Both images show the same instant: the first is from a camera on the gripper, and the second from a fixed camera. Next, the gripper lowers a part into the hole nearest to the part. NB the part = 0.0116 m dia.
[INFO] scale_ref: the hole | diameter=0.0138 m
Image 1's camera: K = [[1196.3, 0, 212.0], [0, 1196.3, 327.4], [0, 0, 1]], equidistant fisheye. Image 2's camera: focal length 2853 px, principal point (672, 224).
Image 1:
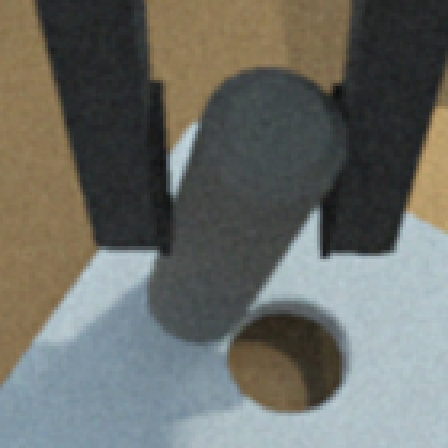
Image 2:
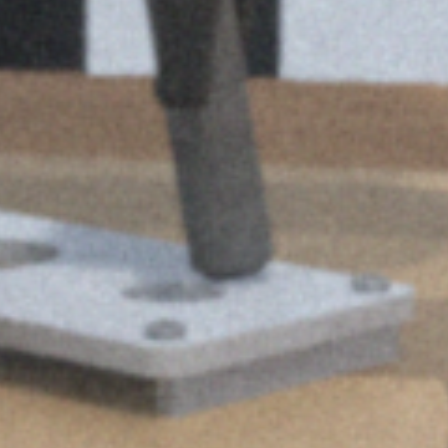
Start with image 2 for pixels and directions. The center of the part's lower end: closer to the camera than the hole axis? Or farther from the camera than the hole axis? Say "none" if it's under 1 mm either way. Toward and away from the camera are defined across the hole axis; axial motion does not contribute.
Farther

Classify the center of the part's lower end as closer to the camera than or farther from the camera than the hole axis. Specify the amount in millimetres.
8.9 mm farther

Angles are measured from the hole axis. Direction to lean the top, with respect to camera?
Away from the camera.

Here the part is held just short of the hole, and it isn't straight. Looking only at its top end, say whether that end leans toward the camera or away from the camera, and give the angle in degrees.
Toward the camera, 4°

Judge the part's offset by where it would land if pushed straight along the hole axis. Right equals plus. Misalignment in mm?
8.3 mm

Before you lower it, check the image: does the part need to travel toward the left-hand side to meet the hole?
Yes

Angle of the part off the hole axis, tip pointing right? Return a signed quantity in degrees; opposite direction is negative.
10
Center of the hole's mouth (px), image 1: (288, 354)
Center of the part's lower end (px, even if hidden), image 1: (196, 297)
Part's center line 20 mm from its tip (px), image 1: (223, 240)
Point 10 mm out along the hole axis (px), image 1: (297, 317)
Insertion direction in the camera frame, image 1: [-0.04, 0.40, 0.91]
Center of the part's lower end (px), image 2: (235, 272)
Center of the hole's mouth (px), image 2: (172, 291)
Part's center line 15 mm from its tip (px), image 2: (217, 167)
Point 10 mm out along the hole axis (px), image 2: (173, 217)
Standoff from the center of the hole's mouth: 0.9 mm
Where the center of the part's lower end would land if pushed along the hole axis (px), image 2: (235, 278)
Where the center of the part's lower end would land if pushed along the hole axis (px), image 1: (195, 300)

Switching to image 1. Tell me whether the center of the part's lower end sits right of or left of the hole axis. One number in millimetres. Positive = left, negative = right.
11.2

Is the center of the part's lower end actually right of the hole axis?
No

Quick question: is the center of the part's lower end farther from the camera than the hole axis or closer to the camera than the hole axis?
Farther

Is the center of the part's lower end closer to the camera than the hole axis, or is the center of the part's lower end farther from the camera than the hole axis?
Farther
